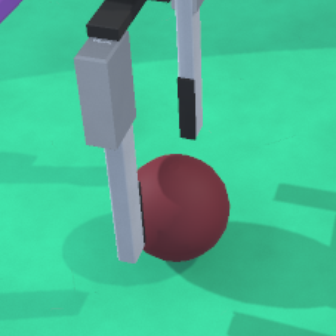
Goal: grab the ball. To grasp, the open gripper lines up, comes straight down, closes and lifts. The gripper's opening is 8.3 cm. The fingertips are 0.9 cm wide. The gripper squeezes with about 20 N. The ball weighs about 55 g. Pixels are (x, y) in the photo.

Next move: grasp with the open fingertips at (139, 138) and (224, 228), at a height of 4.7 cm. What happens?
It slips out of the fingers as they lift.
